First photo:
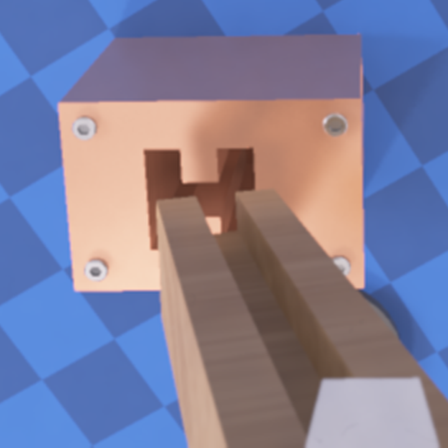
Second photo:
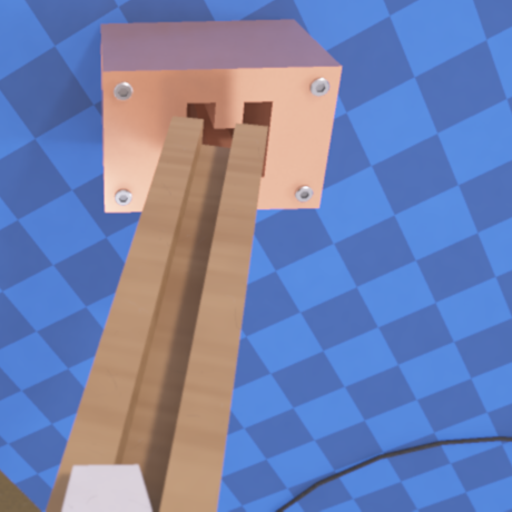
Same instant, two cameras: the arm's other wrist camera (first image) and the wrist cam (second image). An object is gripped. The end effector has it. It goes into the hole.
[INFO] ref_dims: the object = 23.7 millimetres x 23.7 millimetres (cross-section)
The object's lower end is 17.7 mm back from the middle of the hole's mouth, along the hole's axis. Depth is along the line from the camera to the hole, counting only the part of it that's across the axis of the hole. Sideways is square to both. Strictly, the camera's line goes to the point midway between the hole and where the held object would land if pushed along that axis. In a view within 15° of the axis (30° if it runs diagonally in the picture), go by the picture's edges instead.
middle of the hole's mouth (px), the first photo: (201,199)
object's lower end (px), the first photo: (218,252)
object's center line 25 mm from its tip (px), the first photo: (236,292)
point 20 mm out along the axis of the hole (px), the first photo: (185,244)
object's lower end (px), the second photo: (216,158)
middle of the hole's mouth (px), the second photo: (226,141)
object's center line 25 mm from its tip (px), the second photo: (202,222)
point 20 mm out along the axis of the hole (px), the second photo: (240,173)
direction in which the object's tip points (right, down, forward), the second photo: [0.27, -0.63, 0.73]
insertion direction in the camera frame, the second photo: [0.00, -0.48, 0.88]
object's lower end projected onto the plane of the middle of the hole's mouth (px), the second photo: (206,131)
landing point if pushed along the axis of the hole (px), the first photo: (230,213)
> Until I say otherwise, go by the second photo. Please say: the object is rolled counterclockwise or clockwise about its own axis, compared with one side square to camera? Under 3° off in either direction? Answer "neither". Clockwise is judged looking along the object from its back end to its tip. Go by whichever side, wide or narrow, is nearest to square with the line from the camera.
counterclockwise
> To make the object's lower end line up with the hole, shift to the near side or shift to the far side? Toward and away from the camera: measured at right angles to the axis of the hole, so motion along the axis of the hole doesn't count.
far side
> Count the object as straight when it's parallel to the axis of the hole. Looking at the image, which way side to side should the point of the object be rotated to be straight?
Left
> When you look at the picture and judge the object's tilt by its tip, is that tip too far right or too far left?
The tip is too far right.
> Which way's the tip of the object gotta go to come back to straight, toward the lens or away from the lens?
Away
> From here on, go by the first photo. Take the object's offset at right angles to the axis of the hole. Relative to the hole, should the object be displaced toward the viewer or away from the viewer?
Toward the viewer
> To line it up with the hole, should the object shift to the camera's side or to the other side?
the camera's side
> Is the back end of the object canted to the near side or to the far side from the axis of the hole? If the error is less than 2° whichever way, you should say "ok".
near side
